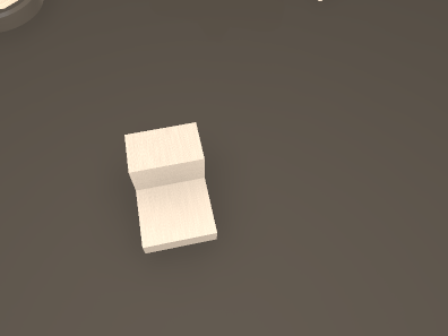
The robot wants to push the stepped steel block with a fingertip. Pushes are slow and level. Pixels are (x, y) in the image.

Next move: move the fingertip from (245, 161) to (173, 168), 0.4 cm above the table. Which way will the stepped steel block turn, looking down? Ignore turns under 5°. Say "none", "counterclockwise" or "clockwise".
counterclockwise
